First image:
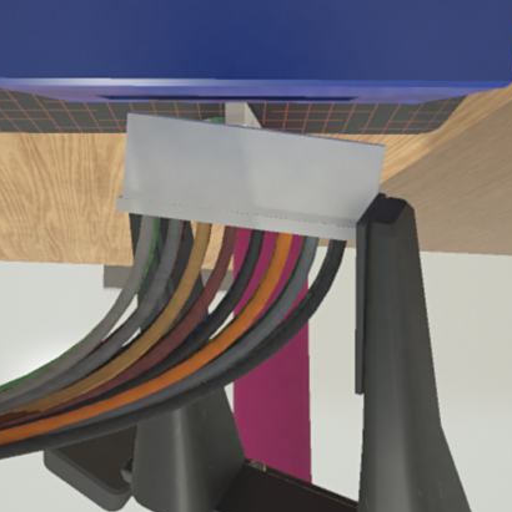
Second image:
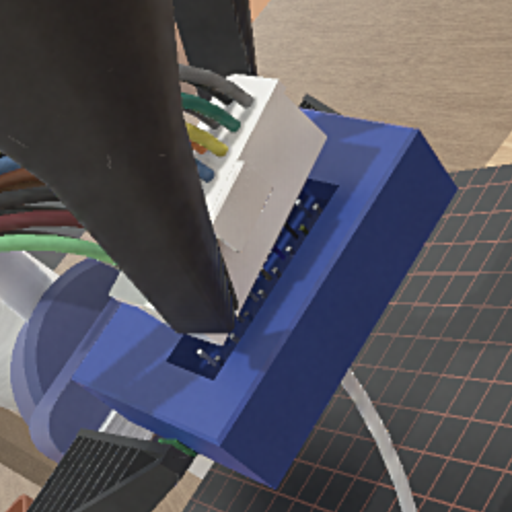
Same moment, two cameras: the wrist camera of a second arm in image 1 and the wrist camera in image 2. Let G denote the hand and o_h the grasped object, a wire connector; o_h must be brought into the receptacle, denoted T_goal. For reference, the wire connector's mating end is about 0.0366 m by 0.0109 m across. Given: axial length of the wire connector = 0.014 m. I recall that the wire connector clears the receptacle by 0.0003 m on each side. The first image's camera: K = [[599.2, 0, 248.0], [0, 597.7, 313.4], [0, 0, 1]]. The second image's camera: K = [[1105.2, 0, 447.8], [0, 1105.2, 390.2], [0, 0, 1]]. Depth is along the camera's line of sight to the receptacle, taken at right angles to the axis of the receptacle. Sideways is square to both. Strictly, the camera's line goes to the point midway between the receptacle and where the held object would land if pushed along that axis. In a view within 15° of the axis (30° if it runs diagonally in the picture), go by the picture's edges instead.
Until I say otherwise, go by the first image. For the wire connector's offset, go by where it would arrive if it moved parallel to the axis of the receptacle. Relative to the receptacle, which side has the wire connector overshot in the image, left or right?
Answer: Right
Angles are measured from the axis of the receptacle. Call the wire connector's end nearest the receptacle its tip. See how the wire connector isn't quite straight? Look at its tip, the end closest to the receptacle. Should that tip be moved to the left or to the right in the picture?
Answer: Left
